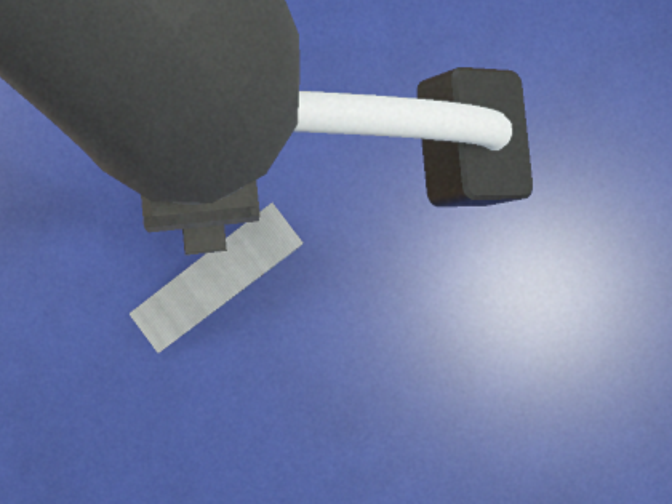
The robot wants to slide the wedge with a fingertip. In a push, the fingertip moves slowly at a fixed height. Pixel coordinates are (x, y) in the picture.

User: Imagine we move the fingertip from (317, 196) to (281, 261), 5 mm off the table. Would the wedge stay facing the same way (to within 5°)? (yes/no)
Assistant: no
